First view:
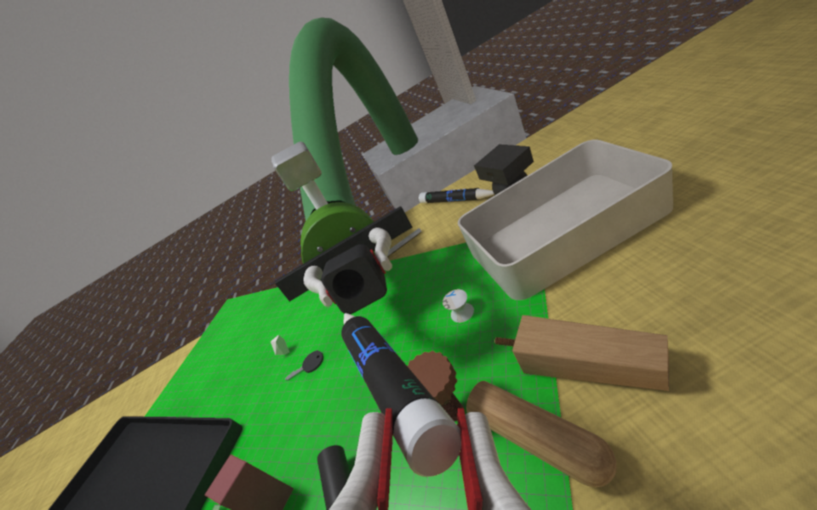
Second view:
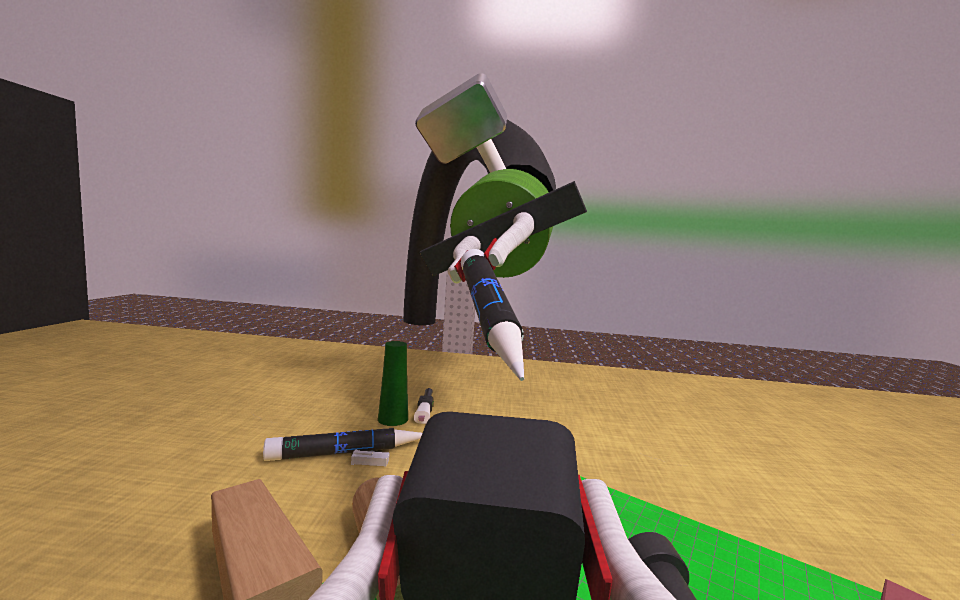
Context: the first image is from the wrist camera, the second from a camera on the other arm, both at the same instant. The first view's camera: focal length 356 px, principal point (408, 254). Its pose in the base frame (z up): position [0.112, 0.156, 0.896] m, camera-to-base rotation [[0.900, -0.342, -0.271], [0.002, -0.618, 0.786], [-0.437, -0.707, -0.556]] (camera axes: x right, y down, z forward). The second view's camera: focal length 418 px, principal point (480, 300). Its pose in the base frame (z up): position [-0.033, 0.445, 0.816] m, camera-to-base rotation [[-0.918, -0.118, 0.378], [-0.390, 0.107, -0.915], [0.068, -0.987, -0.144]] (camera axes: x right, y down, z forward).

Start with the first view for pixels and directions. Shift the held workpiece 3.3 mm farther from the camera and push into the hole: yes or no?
No. That move goes the wrong way. Swing the held workpiece's rear end 13 degrees left and 10 degrees farther from the camera, pivoting on its leading end. Shift the held workpiece 3.3 mm closer to the camera. Then guide it straight in.
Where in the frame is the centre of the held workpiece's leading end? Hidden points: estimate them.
(345, 314)
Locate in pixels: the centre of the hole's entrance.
(348, 284)
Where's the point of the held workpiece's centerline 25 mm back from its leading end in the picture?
(354, 327)
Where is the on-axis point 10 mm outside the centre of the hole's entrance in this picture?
(347, 289)
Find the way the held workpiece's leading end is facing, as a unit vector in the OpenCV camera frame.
[-0.35, -0.13, 0.93]
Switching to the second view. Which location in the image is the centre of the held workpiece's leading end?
(522, 378)
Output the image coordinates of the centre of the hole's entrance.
(509, 460)
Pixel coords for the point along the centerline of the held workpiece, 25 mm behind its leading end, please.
(507, 343)
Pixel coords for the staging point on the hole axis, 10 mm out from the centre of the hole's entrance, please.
(512, 434)
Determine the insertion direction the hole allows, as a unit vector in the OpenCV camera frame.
[-0.13, 0.40, -0.91]
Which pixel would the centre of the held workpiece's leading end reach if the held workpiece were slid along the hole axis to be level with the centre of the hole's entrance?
(515, 468)
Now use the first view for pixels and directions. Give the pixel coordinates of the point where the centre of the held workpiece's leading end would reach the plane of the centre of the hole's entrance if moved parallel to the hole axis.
(348, 288)
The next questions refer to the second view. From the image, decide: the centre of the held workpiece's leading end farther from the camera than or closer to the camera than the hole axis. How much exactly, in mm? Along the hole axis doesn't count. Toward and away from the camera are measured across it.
2.8 mm farther
